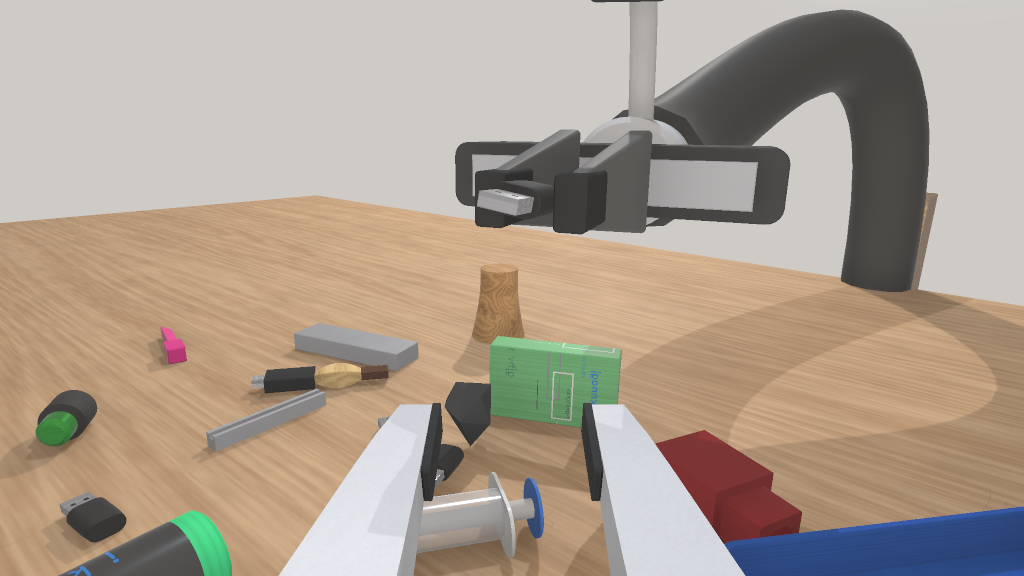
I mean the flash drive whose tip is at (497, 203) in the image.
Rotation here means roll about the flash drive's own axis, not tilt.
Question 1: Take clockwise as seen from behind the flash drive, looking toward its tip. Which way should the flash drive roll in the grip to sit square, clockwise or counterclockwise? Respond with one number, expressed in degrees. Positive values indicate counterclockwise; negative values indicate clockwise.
-9
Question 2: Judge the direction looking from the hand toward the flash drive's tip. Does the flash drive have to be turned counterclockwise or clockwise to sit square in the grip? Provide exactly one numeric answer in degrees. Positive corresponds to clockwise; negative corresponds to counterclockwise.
9
